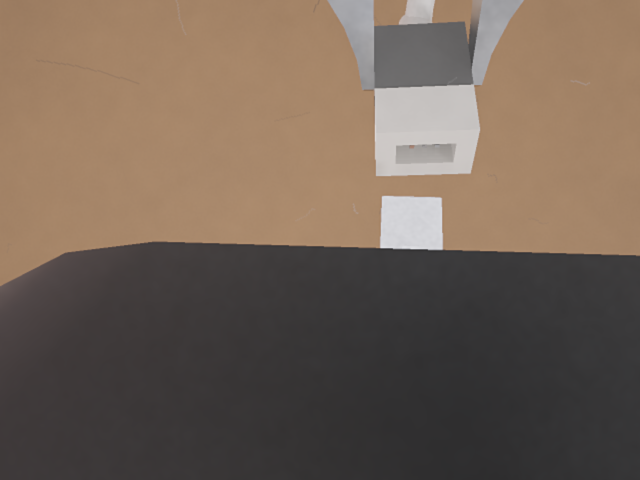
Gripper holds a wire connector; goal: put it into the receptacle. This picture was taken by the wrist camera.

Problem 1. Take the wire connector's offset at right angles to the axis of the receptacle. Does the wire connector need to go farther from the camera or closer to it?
Closer to the camera, by 2 mm.
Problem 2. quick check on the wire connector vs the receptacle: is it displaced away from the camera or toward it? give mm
away from the camera, 2 mm
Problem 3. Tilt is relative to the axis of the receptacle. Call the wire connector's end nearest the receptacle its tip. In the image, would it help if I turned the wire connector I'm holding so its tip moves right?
No
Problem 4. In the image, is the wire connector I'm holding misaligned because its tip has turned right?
Yes
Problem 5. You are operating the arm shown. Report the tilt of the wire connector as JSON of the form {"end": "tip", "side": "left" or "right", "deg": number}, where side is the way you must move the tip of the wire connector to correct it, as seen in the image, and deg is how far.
{"end": "tip", "side": "left", "deg": 3.4}
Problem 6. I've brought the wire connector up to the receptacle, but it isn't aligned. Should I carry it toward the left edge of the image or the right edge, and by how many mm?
The right edge, 3 mm
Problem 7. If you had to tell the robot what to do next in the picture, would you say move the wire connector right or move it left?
I'd say move it right.
